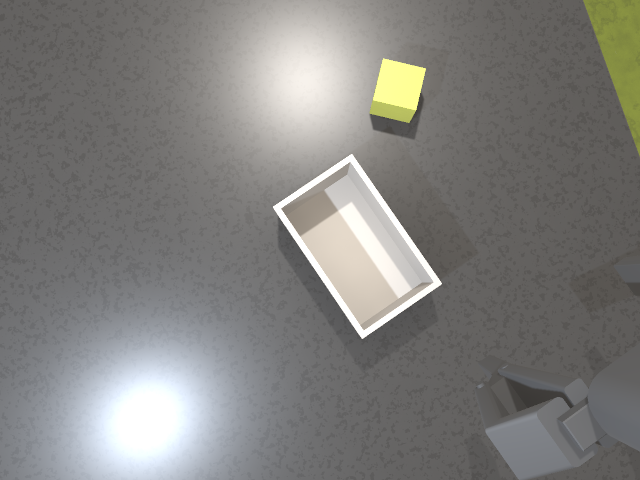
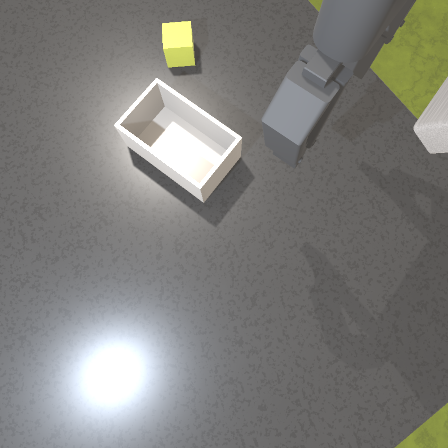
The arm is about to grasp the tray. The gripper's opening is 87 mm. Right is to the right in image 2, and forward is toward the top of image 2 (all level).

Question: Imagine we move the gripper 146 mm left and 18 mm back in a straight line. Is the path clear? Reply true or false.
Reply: true
